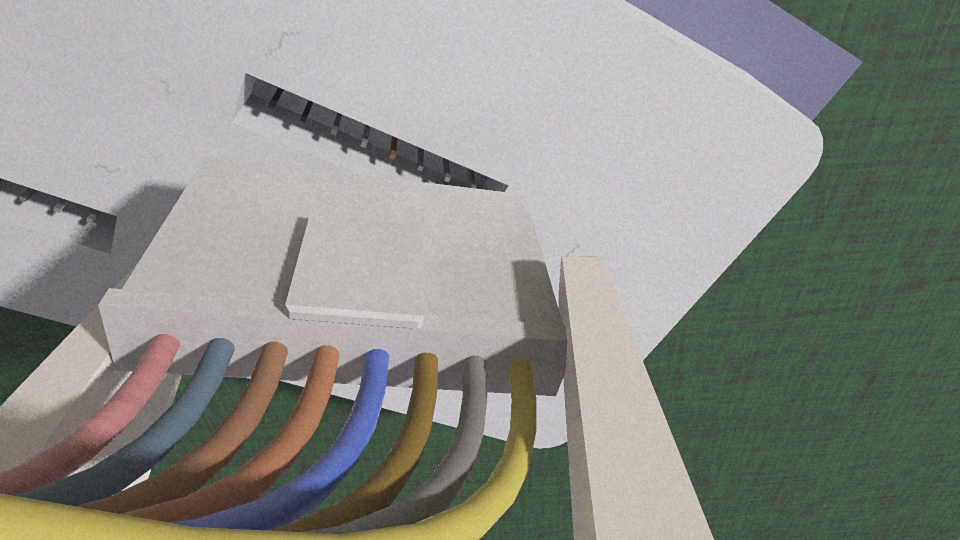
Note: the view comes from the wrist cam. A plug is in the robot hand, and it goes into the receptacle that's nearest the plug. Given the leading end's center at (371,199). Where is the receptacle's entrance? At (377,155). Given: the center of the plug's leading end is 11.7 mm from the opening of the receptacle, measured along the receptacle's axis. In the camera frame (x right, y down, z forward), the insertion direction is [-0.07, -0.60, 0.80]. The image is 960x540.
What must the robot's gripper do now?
Twist the plug 17° clockwise, as seen from its rear end. Then push it straight in.

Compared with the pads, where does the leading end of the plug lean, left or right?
left

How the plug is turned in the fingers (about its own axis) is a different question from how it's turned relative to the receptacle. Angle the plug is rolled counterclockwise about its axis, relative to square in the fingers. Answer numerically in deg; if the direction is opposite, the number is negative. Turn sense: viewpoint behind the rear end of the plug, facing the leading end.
-13

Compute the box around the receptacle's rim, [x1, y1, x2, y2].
[231, 72, 508, 223]

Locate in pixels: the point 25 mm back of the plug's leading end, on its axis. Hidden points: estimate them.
(353,348)

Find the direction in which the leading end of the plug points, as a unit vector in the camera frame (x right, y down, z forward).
[-0.08, -0.61, 0.79]

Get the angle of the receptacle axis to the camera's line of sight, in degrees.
26°

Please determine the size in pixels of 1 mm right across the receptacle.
7.5

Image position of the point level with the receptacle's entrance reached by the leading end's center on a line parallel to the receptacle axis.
(377,156)
